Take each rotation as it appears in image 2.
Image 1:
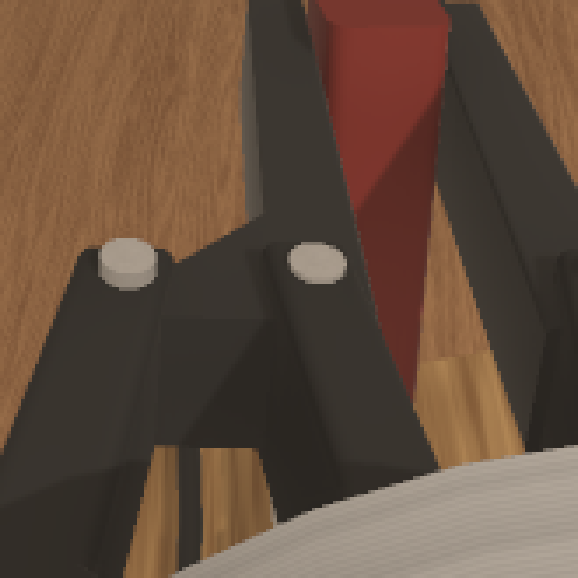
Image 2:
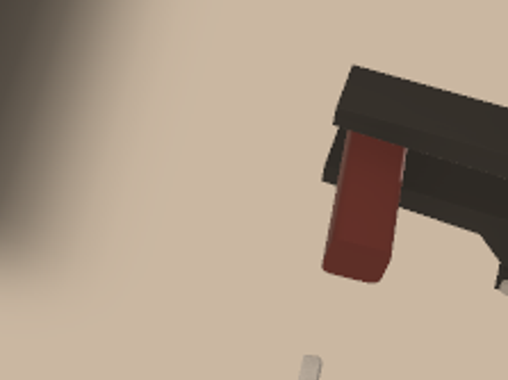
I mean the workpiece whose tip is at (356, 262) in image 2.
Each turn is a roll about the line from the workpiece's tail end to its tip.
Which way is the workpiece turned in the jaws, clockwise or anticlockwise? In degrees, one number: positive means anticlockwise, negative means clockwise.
-4.9

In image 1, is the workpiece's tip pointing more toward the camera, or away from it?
away
